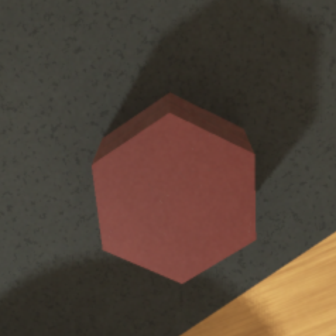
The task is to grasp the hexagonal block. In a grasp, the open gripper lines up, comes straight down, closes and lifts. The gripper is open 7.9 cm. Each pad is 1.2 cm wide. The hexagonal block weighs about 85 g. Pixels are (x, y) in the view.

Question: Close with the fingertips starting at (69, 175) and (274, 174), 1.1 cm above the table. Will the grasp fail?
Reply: No
